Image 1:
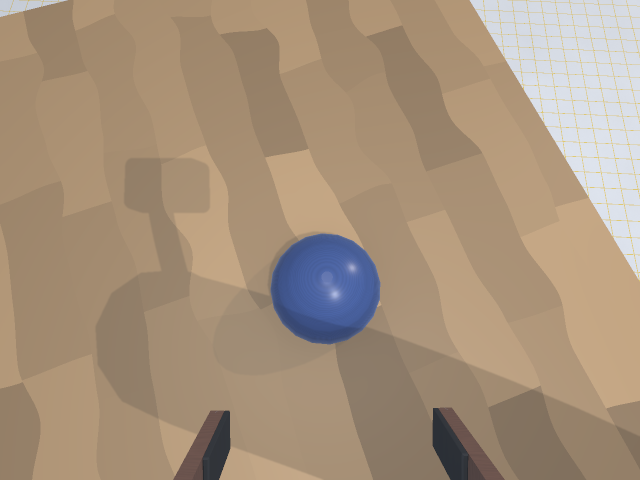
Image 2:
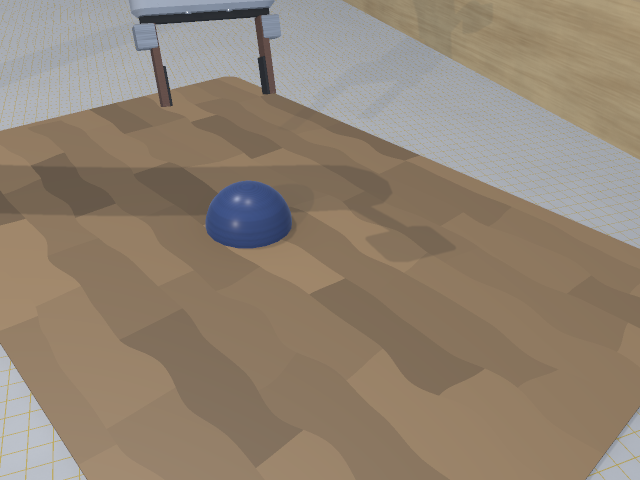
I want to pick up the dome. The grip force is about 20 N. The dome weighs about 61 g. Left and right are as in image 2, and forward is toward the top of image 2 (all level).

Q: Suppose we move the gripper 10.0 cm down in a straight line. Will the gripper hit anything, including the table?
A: Yes
